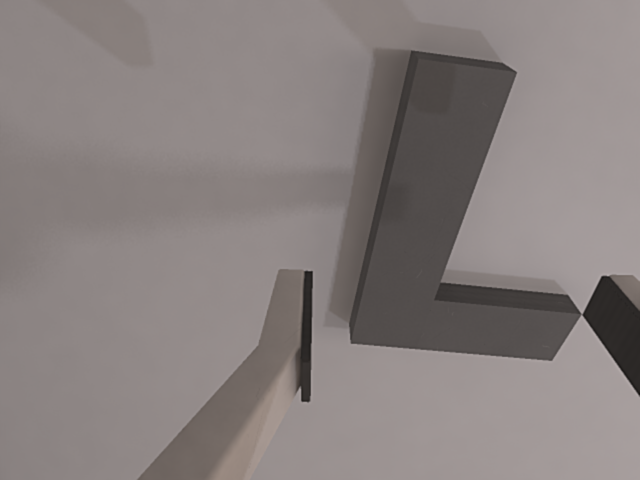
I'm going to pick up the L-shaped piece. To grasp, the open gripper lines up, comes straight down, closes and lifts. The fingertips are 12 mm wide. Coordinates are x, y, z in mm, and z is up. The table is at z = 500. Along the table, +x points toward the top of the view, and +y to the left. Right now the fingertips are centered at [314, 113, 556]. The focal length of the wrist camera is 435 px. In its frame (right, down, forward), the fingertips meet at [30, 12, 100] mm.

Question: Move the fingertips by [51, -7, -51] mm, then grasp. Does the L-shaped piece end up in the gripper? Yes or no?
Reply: No

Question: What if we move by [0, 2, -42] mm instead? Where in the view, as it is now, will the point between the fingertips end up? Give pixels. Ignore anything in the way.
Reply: [411, 202]

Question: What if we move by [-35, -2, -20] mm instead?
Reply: [423, 333]

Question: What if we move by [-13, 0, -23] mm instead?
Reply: [424, 274]
